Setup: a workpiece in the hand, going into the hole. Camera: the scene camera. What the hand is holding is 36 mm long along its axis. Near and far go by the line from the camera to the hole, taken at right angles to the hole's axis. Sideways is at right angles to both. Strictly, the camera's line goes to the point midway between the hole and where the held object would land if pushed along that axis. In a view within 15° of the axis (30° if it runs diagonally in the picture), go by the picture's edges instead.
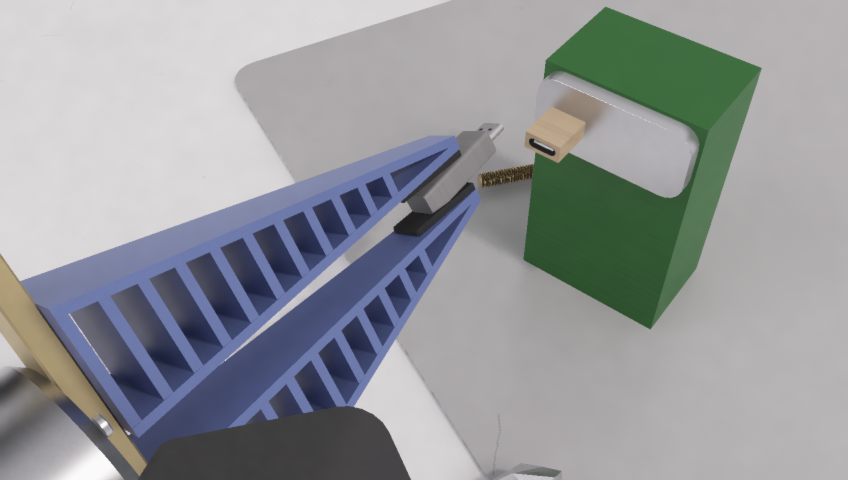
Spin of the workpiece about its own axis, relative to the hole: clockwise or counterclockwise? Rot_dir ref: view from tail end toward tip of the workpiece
counterclockwise
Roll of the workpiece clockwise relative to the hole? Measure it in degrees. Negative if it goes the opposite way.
-29
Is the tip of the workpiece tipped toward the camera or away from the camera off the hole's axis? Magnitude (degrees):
toward, 5 deg
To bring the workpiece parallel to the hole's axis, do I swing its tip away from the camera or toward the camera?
away
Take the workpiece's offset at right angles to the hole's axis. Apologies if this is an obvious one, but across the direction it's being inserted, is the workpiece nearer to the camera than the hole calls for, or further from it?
further
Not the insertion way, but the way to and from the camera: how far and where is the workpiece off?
6.4 mm too far from the camera
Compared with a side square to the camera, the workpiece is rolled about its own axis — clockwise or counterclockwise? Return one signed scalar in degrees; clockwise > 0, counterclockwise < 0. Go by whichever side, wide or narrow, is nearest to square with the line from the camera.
32
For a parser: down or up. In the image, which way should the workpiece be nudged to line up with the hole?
down
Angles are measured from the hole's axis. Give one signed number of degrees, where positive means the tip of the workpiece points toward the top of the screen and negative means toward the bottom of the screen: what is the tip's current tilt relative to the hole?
3
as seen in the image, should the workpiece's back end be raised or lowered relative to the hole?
it should be raised.
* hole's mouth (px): (542, 147)
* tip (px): (493, 126)
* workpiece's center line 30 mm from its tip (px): (431, 190)
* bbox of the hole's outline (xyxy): [528, 138, 555, 155]
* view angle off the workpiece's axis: 55 deg
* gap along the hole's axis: 2.4 mm
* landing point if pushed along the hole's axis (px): (498, 121)
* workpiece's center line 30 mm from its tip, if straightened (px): (431, 183)
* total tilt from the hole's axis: 5 deg
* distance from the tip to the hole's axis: 15.4 mm
